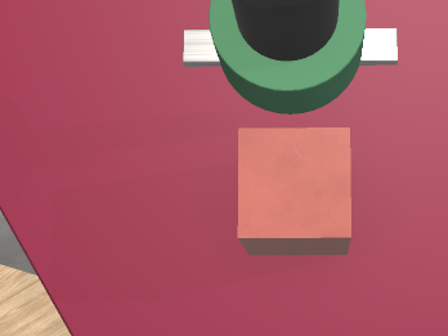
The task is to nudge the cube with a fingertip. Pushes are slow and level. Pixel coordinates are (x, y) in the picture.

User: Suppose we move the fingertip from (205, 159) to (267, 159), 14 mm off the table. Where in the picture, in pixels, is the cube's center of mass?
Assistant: (296, 195)

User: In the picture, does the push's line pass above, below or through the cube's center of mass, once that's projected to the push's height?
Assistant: Above it

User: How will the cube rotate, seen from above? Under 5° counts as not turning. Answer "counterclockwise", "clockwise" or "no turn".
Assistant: clockwise
